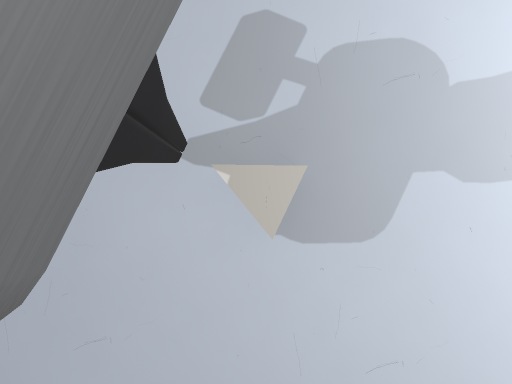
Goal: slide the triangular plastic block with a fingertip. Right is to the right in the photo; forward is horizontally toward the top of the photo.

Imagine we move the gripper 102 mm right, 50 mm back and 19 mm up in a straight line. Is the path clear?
No
